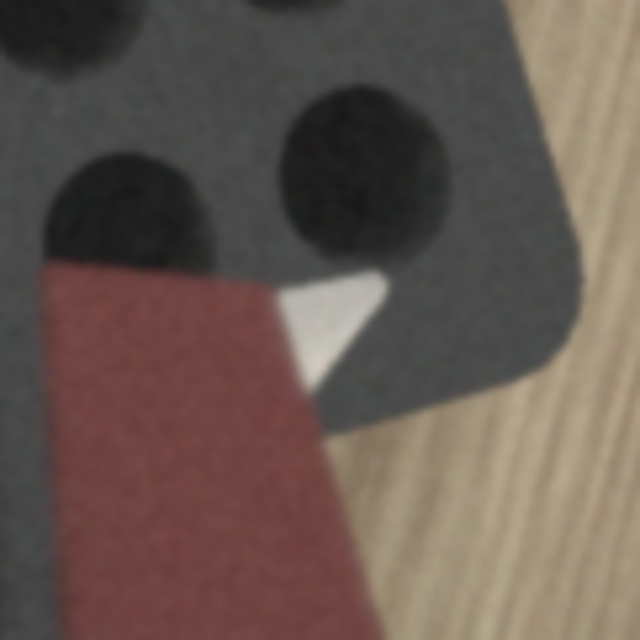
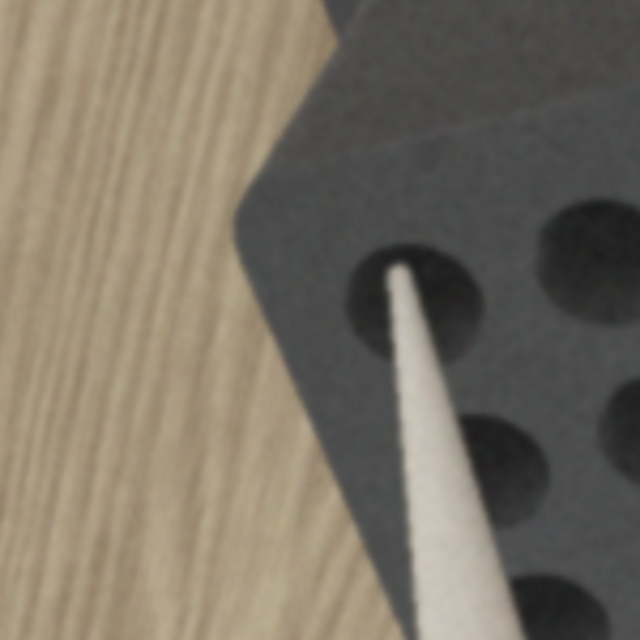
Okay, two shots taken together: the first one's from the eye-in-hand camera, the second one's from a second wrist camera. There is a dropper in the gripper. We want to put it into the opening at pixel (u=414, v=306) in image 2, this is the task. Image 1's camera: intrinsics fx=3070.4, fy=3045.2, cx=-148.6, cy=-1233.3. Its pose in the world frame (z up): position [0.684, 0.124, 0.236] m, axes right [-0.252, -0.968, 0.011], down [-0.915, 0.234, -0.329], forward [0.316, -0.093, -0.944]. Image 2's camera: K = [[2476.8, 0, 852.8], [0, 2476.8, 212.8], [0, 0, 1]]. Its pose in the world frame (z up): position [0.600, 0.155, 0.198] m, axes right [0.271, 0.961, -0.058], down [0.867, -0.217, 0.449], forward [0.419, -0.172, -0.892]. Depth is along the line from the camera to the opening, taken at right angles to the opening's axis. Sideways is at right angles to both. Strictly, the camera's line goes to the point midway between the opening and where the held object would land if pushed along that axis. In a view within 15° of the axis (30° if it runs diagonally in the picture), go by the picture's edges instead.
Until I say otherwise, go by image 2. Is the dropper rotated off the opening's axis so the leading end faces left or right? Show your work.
Leading end at (399, 275)
30 mm back along its center line: (458, 577)
If it were straight, that would be at (261, 570)
The difference has a component of 182.3 px right
At about 20.91 px/mm, that's 182.3 / 20.91 = 8.7 mm
Its rear end leans asin(8.7 / 30) = 17° that way, so its leading end points left
Answer: Left

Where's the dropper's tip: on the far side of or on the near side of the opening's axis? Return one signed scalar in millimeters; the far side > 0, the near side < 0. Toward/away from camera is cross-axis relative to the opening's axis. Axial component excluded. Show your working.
Leading end at (399, 275), opening at (414, 306)
Gap along the axis ≈ 4.1 mm
Pushed straight in, it lands at (414, 243)
Its miss has a component of 58.3 px to the near side
Scale that way ≈ 14.2 px/mm
Offset = 58.3 / 14.2 = 4.1 mm
Answer: -4.1
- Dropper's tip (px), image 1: (375, 286)
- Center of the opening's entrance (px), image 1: (365, 178)
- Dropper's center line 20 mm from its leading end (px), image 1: (308, 328)
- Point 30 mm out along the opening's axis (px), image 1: (489, 257)
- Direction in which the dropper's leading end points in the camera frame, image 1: [0.29, 0.35, 0.89]
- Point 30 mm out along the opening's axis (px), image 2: (285, 595)
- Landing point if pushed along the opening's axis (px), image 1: (361, 274)

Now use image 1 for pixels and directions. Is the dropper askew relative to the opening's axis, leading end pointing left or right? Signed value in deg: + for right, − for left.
+18
